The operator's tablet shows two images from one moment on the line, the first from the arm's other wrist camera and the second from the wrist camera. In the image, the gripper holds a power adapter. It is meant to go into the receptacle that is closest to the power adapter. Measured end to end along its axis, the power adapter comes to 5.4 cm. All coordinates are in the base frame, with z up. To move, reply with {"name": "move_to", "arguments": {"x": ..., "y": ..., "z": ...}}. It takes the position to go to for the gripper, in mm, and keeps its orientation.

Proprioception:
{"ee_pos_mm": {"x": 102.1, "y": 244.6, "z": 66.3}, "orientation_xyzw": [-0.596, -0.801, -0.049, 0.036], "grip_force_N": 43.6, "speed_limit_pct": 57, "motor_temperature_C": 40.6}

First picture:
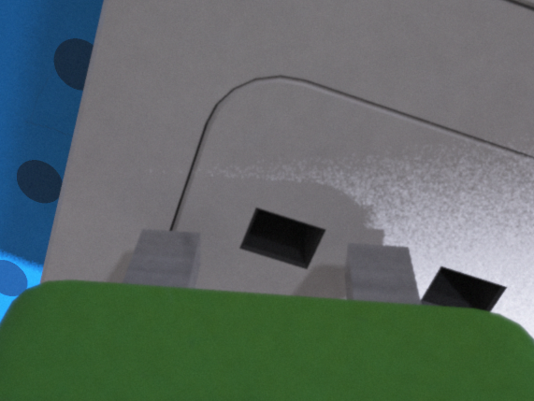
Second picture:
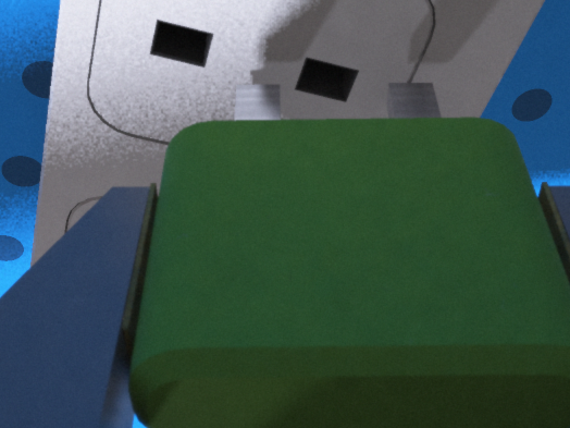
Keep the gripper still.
{"name": "move_to", "arguments": {"x": 102.1, "y": 244.6, "z": 66.3}}
